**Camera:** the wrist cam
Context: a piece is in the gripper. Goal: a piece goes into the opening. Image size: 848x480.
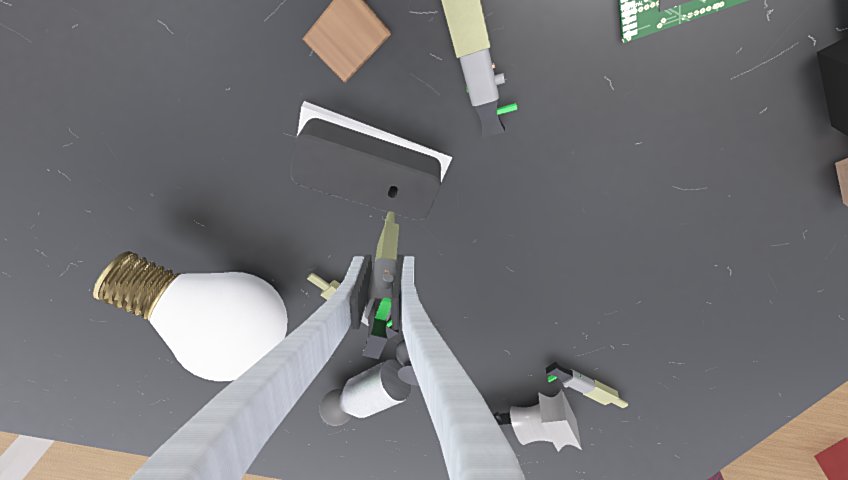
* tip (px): [390, 216]
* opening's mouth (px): [392, 191]
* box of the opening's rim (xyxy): [387, 185, 398, 197]
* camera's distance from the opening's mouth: 15.2 cm
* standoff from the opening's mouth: 10.2 mm
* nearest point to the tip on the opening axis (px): [389, 207]
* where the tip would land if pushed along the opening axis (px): [393, 200]
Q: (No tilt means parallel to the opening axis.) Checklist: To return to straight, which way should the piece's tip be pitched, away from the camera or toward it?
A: The tip should be pitched 4° toward the camera.
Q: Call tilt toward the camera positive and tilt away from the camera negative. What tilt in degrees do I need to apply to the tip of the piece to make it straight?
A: +4°
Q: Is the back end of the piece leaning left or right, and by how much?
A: Right, 2°
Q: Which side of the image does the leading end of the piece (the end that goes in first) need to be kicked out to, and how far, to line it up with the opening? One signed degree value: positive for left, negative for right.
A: -2°
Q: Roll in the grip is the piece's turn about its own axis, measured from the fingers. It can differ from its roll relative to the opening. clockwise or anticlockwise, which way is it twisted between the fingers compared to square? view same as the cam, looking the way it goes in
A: clockwise
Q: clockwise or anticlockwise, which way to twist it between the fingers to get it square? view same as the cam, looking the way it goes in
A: anticlockwise
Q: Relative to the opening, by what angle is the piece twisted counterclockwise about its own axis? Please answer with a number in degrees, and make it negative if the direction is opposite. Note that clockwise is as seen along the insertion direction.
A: 0
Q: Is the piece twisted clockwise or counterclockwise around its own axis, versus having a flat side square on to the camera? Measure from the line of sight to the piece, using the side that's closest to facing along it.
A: clockwise
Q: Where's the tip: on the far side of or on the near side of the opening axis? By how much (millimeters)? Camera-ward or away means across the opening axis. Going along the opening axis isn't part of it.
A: 3.9 mm to the far side
